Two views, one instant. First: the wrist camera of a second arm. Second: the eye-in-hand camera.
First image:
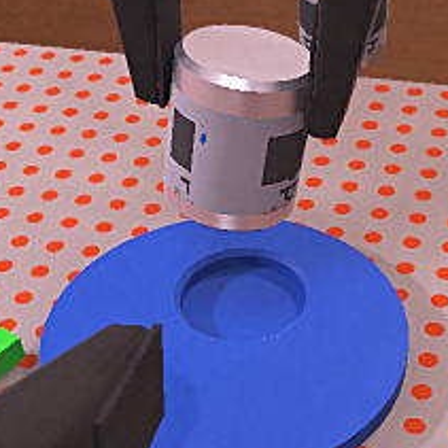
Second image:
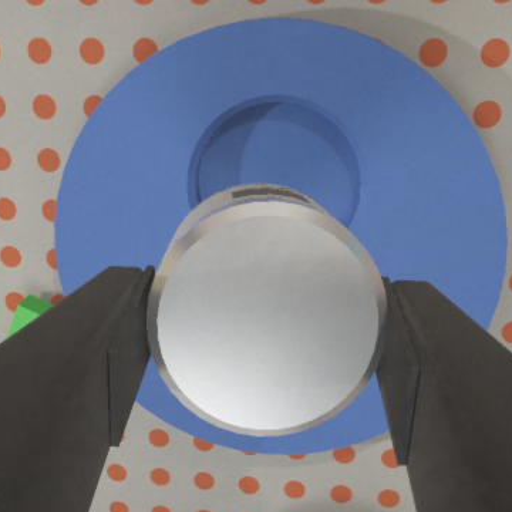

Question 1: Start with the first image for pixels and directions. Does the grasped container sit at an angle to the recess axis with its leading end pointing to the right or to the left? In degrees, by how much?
left, 11 degrees
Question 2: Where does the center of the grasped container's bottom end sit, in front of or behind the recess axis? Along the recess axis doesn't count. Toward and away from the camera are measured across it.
in front
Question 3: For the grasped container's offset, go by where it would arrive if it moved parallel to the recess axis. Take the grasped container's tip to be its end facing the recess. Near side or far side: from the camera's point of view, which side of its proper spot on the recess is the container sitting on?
Near side
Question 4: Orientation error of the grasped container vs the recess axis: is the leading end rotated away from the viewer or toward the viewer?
toward
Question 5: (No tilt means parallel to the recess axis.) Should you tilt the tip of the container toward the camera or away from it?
away
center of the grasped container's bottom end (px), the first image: [228, 199]
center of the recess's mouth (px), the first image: [242, 292]
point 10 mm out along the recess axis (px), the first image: [240, 270]
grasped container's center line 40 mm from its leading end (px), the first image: [245, 73]
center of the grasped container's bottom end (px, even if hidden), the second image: [256, 275]
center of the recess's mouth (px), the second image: [276, 189]
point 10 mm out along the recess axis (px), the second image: [272, 198]
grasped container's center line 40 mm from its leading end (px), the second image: [265, 317]
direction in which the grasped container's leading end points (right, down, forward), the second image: [0.03, -0.26, 0.97]
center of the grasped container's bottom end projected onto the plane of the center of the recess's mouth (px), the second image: [277, 219]
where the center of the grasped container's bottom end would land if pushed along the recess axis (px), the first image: [237, 308]
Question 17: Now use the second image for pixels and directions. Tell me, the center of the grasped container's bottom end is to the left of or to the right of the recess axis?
right
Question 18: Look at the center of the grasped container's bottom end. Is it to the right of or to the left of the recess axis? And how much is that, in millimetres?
right, 3.3 mm
